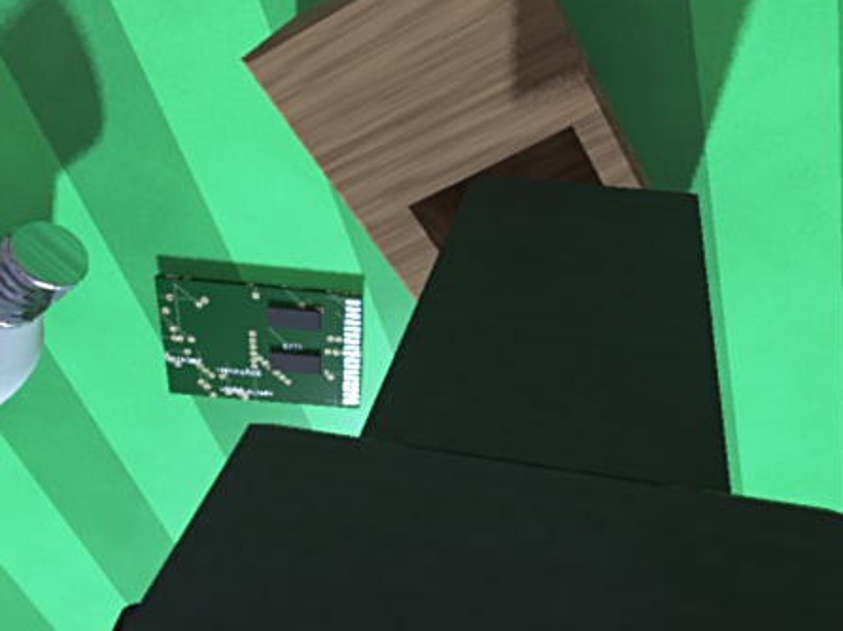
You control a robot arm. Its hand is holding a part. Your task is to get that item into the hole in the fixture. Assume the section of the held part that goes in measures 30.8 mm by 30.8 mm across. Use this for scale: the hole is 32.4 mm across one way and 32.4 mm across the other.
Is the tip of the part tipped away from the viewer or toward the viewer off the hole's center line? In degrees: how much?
4° toward
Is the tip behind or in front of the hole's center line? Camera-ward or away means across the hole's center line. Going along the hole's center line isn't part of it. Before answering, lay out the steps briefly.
Tip at (578, 267), hole at (530, 238)
Gap along the axis ≈ 20.3 mm
Pushed straight in, it lands at (567, 204)
Its miss has a component of 30.0 px toward the viewer
Scale that way ≈ 4.88 px/mm
Offset = 30.0 / 4.88 = 6.1 mm
Answer: in front
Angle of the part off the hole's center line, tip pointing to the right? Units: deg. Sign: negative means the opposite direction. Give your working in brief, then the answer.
Tip at (578, 267)
50 mm back along its center line: (527, 620)
If it were straight, that would be at (635, 598)
The difference has a component of 110.8 px to the left
At about 11.7 px/mm, that's 110.8 / 11.7 = 9.5 mm
Its rear end leans asin(9.5 / 50) = 11° that way, so its tip points to the right
Answer: 11
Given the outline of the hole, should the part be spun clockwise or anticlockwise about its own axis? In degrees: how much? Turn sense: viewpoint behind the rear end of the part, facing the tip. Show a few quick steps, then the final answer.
Across its tip, its midline runs from (484, 257) to (676, 277)
Matched to the hole, that would run from (496, 293) to (669, 239)
So it's rolled about 28° clockwise
Answer: 28° anticlockwise
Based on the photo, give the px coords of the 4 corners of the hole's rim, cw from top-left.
(407, 206), (572, 125), (648, 268), (495, 335)
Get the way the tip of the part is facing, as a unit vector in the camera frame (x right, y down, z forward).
[0.18, -0.51, 0.84]
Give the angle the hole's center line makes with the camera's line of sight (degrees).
31
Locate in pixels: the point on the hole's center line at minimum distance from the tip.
(535, 305)
